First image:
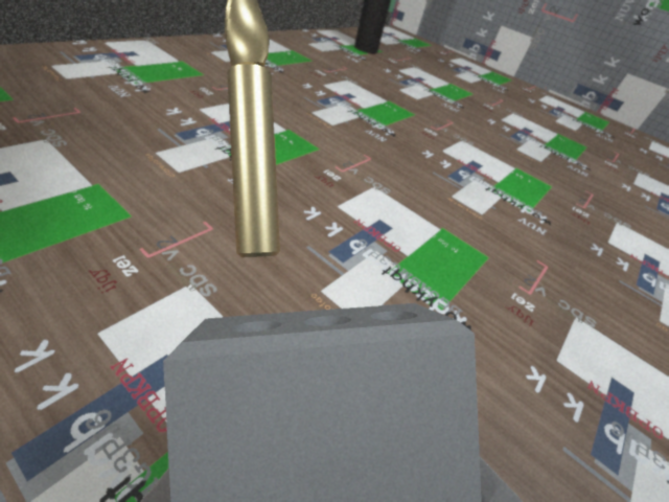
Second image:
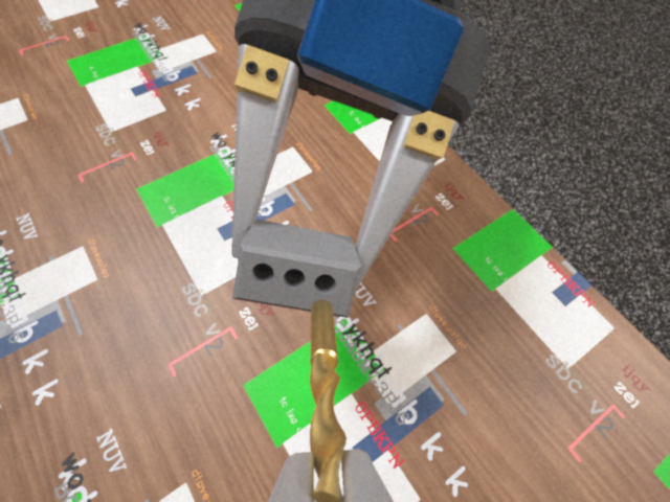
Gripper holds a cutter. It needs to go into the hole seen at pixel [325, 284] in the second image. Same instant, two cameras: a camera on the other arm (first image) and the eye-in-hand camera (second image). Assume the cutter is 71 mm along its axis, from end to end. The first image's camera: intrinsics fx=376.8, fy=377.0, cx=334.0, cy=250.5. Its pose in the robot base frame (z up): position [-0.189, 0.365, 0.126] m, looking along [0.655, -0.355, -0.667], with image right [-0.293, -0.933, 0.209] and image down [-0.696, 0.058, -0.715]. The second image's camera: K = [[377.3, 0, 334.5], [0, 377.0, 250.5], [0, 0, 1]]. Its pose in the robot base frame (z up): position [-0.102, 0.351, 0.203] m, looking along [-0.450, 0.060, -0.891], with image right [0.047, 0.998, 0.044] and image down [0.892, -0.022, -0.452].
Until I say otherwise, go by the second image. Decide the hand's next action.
Move the cutter 1.8 mm to the right and 4.2 mm nearer to the camera. Then push it straight in.
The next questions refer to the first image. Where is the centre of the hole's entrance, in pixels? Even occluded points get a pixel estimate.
[256, 326]
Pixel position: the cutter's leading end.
[258, 256]
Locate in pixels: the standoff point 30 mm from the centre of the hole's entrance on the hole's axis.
[247, 139]
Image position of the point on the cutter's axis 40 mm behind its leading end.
[246, 23]
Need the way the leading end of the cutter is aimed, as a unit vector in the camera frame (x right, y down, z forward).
[0.05, 1.00, 0.01]
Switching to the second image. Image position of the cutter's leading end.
[321, 308]
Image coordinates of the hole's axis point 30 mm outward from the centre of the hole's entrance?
[328, 324]
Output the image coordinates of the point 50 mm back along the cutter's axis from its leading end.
[326, 412]
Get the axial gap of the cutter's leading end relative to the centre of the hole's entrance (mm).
11.1 mm
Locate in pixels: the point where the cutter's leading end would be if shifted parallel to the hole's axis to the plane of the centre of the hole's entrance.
[321, 295]
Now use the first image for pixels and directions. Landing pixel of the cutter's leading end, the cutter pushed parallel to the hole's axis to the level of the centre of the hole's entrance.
[262, 320]
